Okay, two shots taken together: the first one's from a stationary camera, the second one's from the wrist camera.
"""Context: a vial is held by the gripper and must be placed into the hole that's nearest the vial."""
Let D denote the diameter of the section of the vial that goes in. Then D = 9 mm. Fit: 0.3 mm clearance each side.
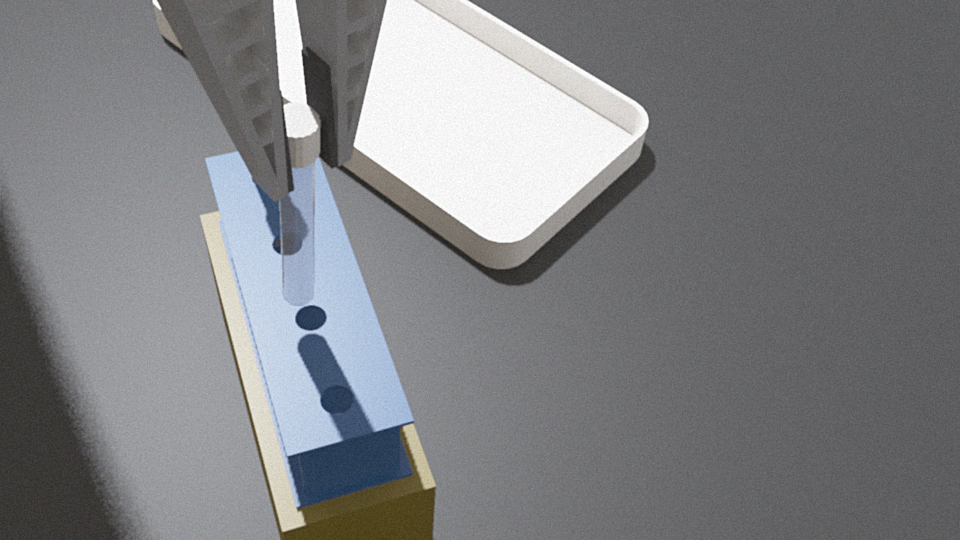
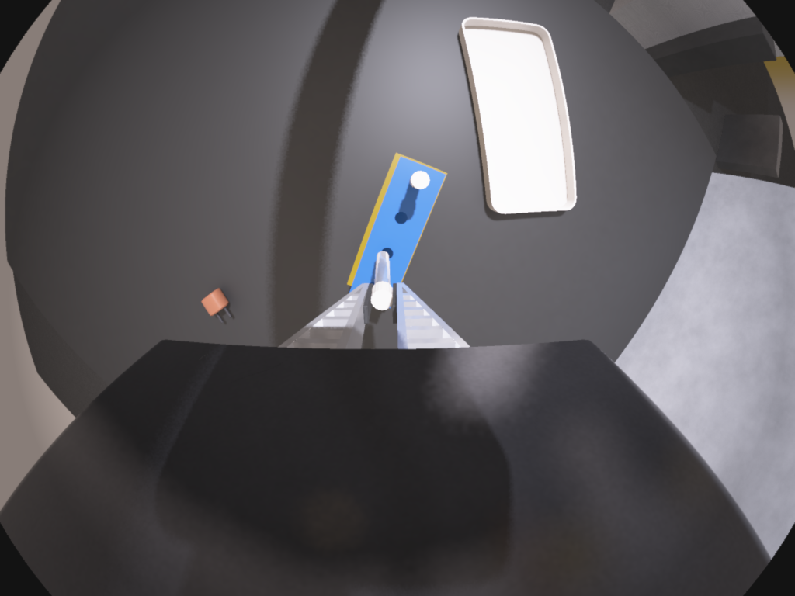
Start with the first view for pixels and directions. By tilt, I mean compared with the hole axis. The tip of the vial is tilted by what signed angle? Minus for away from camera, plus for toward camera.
-2°

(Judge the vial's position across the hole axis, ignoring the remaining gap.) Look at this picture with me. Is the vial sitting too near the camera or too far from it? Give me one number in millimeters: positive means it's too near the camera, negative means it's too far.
+0.8 mm

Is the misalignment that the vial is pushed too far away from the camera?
No

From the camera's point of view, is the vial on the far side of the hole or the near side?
The near side

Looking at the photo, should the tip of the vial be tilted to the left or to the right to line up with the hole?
To the right.

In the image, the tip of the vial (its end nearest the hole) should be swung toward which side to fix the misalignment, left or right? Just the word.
right

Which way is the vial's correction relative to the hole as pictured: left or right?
Right
